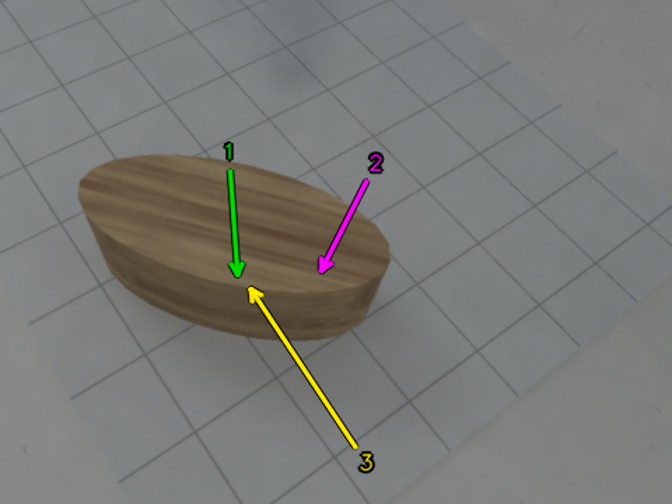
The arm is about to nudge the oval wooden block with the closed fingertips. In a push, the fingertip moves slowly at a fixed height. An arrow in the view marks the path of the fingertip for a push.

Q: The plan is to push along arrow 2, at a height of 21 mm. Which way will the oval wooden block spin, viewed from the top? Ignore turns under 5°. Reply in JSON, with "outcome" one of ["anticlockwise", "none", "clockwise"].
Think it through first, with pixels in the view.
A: The push goes from (366, 181) to (321, 270).
In the view, it goes mostly down.
The center of mass is at (233, 250). Projected to the push's height, it's at (233, 245).
The push's line passes right of the center of mass.
Pushing down, right of the center of mass, turns it clockwise.
Answer: {"outcome": "clockwise"}
